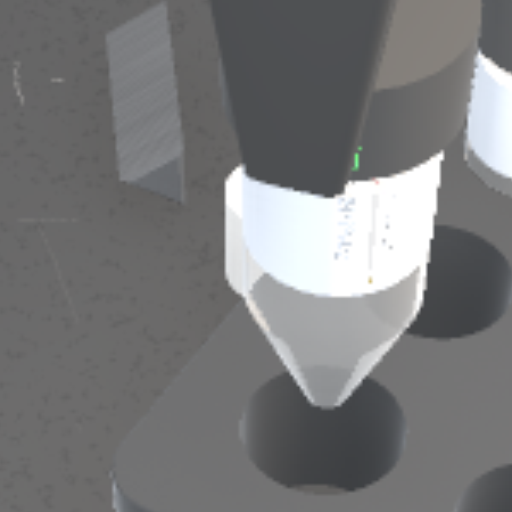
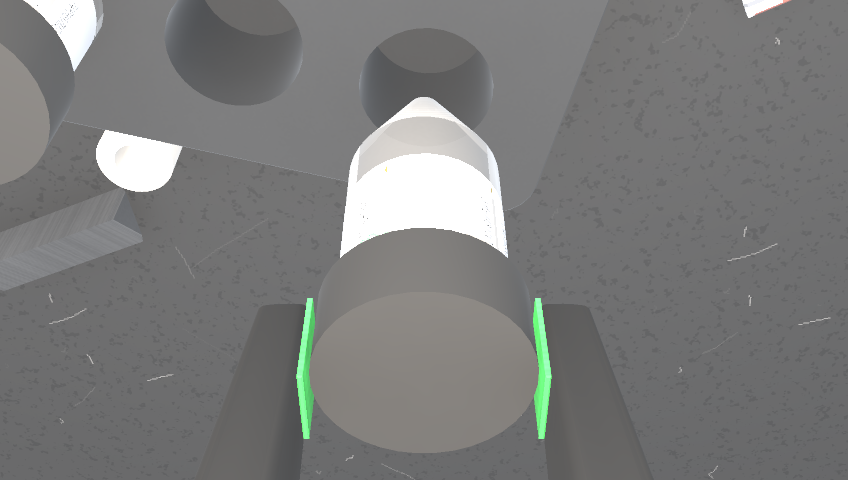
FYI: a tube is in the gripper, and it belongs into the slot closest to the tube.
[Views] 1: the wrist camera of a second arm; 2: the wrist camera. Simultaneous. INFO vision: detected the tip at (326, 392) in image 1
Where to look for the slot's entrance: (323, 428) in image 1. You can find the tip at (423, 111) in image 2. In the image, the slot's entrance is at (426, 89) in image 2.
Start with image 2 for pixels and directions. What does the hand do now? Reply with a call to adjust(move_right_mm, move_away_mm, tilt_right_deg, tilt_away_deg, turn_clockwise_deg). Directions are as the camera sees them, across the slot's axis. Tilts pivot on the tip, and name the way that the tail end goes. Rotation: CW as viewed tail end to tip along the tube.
adjust(0.3, 0.0, -1, 0, 0)
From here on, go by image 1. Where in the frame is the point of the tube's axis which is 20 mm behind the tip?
(332, 300)
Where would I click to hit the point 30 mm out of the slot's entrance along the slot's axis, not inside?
(333, 291)
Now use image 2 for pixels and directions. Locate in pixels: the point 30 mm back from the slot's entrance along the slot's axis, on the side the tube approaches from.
(423, 176)
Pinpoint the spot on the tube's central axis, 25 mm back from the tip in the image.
(423, 187)
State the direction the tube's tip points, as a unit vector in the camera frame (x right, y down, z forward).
[0.00, -0.62, 0.79]
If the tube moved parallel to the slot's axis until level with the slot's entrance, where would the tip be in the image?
(424, 89)
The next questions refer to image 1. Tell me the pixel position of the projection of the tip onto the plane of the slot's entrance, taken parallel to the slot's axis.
(324, 427)
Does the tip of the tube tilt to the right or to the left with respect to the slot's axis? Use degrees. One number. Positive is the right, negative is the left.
0
